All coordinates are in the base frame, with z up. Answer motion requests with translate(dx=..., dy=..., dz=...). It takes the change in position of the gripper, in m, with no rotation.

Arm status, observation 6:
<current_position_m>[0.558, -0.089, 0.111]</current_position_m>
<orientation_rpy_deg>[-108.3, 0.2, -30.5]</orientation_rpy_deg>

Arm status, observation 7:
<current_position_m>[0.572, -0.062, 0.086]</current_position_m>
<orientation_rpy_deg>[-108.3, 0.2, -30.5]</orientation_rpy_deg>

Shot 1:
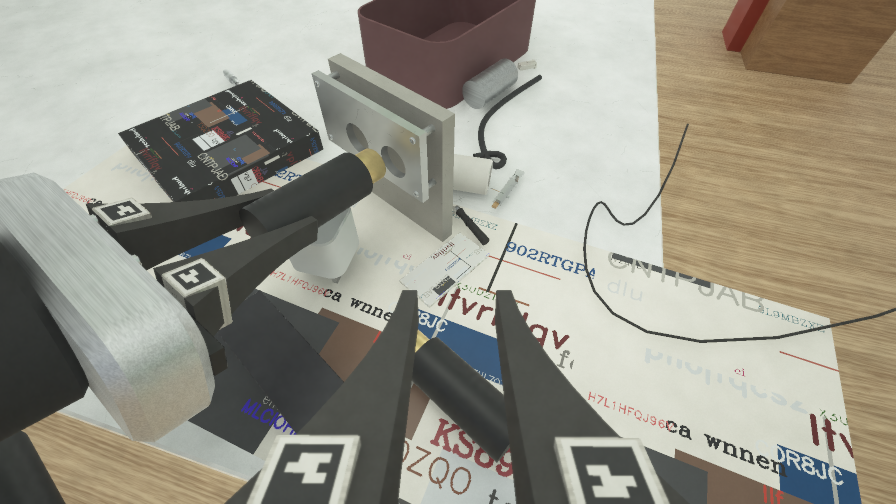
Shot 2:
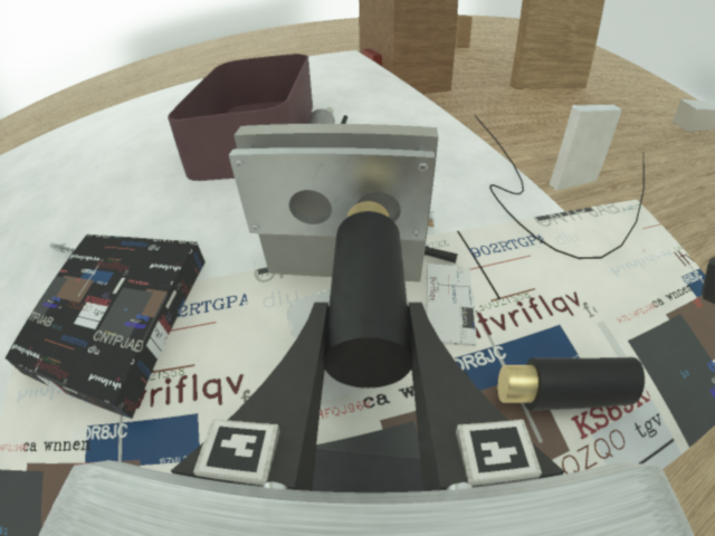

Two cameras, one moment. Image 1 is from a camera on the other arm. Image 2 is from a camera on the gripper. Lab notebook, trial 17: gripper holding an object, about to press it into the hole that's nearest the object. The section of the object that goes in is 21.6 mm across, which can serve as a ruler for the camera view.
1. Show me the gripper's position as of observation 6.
[0.558, -0.089, 0.111]
